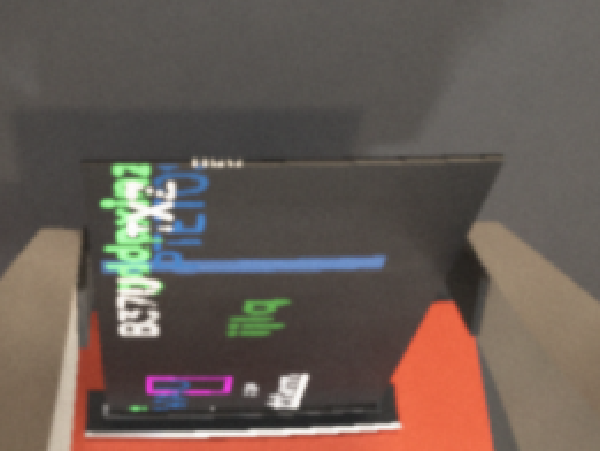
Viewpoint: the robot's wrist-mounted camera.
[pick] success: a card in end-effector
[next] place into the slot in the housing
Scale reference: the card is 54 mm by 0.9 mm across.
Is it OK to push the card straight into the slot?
Yes. It's lined up and straight, so push it straight in.
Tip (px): (244, 406)
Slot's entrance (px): (244, 410)
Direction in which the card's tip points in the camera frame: [0.00, 0.68, 0.73]
